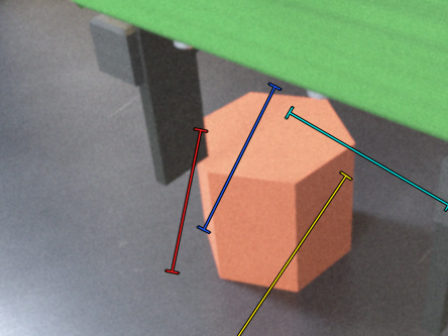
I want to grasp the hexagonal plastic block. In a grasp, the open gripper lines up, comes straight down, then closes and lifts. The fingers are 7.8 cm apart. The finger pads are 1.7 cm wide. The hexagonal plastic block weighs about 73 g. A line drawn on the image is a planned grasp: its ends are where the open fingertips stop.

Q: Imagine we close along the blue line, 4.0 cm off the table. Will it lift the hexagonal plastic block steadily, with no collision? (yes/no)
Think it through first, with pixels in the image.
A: Open fingertips: (203, 229) and (274, 86)
Way in: clear.
The fingers overlap it by 0.5 cm from their tips.
Width at the pads: 4.5 cm
Once gripped, the pads press on it head-on.
Weight: about 73 g
Center of mass: (273, 188), 0.8 cm horizontally from the middle of where it's gripped
The pads can hold that.
Answer: yes
